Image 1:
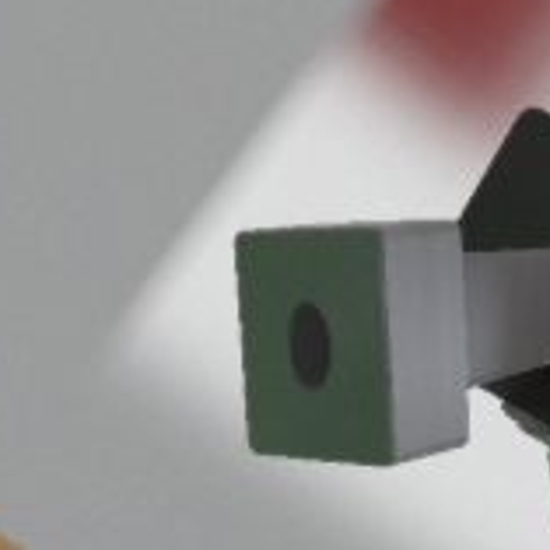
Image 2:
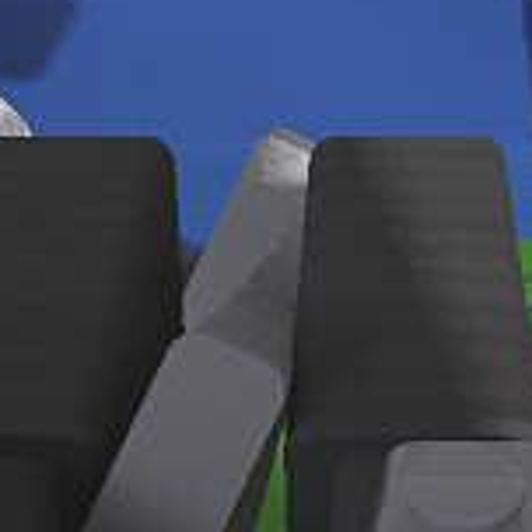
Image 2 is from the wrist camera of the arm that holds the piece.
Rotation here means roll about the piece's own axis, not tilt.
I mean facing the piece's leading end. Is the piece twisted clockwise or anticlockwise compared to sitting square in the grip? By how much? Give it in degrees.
Anticlockwise, 26 degrees
